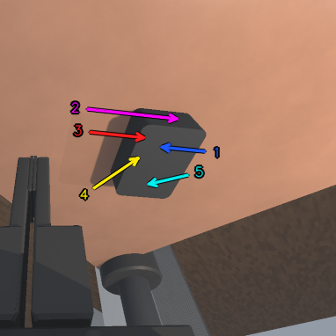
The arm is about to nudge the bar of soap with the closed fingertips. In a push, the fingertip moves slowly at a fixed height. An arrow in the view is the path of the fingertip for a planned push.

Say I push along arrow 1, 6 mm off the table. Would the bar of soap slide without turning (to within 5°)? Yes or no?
No
